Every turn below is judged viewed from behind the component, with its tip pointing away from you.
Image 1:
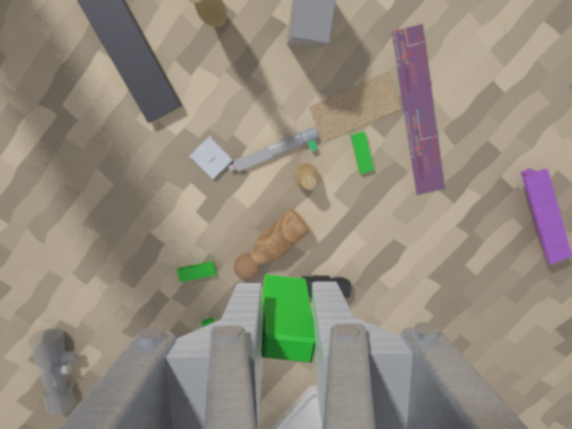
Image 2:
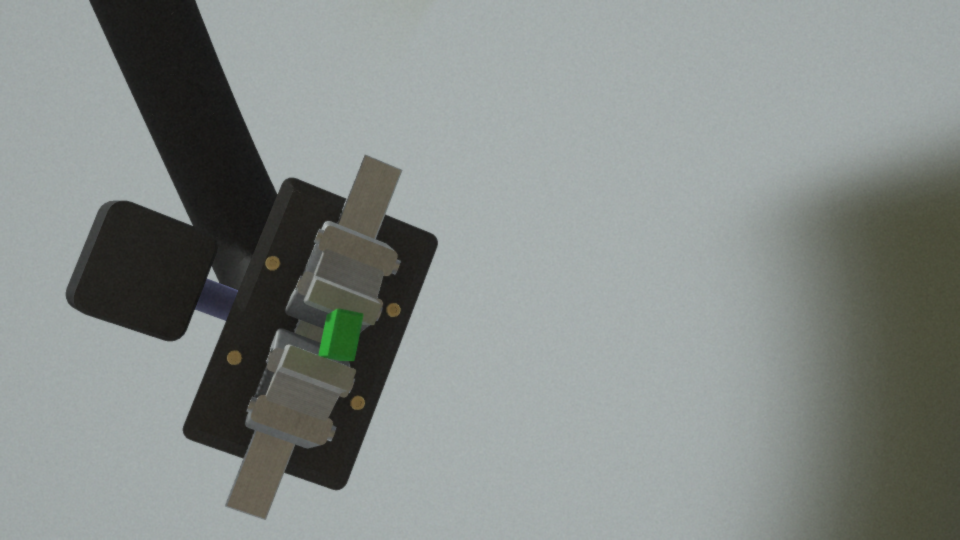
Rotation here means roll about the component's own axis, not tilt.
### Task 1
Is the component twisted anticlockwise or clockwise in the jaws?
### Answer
clockwise
